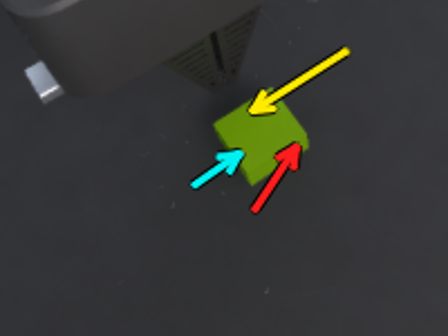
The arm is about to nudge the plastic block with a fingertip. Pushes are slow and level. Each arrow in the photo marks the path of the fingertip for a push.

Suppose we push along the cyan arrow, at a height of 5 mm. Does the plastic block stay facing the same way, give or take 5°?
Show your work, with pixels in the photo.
The push goes from (194, 184) to (239, 153).
In the photo, it goes mostly right.
The center of mass is at (261, 136).
The push's line passes through the center of mass.
Pushing right, through the center of mass, slides it with almost no turn.
Answer: Yes
